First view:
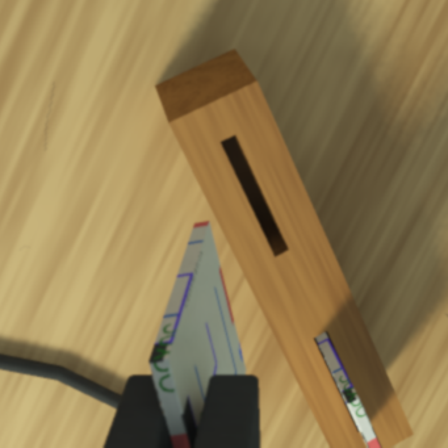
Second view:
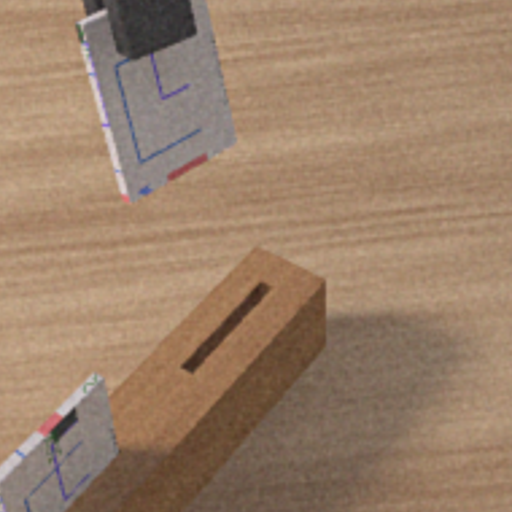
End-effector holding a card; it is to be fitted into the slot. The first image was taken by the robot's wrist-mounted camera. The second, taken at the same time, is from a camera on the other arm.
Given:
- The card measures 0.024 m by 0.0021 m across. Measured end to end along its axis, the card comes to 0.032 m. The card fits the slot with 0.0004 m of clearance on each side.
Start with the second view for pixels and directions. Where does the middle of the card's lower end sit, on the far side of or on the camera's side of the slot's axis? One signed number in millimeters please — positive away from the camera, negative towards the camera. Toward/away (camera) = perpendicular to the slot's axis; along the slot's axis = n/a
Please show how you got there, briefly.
The second view: leading end at (182, 172), slot at (227, 326)
The first view: leading end at (221, 297), slot at (255, 197)
Let g be the gap along the axis, d the offset away from the second view's camera, and s the offset to the right in the second view
s ≈ -5.5 mm
In the second view it looks 26.5 mm out along the axis: 0.66 g + 0.76 d + 0.01 s = 26.5
In the first view it looks 10.1 mm out along the axis: 0.47 g - 0.68 d - 0.56 s = 10.1
Solving: g = 29.0 mm, d = 9.7 mm
=> 9.7

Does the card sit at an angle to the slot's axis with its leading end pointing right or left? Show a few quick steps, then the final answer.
Leading end at (182, 172)
20 mm back along its center line: (155, 64)
If it were straight, that would be at (172, 79)
The difference has a component of 15.9 px left
At about 6.21 px/mm, that's 15.9 / 6.21 = 2.6 mm
Its tail end leans asin(2.6 / 20) = 7° that way, so its leading end points right
=> Right

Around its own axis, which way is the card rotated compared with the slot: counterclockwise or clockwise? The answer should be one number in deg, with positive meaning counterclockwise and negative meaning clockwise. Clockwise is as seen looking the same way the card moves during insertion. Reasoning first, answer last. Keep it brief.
Across its leading end, its midline runs from (127, 203) to (234, 142)
Matched to the slot, that would run from (135, 206) to (225, 140)
So it's rolled about 11° clockwise
=> -11

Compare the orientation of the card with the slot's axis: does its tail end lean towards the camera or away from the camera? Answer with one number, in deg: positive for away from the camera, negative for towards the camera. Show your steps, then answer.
If it were straight, the card would be seen about 48° from end-on
It's seen about 64° from end-on
Its tail end leans 64 - 48 = 16° away from the camera, so its leading end points towards the camera
=> 16

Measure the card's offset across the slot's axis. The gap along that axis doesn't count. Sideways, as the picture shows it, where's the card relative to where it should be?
Too far left
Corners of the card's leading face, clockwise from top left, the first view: (194, 222), (209, 219), (246, 368), (232, 371)
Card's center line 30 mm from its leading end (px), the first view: (187, 442)
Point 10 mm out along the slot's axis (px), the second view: (224, 288)
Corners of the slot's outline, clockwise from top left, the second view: (261, 280), (273, 287), (192, 374), (179, 367)
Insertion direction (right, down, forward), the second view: [0.09, 0.73, 0.68]
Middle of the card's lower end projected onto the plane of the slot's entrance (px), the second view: (194, 288)
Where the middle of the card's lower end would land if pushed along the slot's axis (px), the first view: (189, 207)
